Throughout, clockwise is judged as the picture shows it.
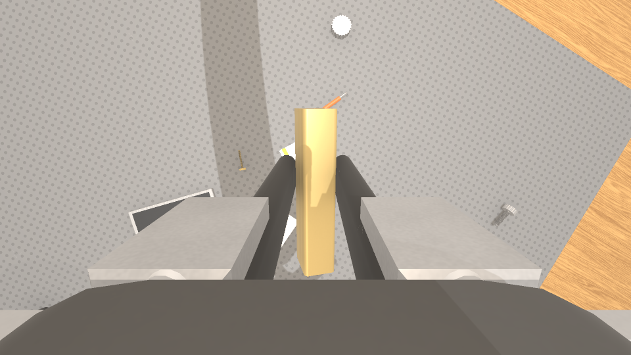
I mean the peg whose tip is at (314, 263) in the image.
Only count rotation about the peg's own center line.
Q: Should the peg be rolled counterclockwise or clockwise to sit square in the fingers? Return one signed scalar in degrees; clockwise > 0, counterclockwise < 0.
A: 15
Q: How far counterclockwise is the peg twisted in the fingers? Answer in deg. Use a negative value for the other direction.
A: 15
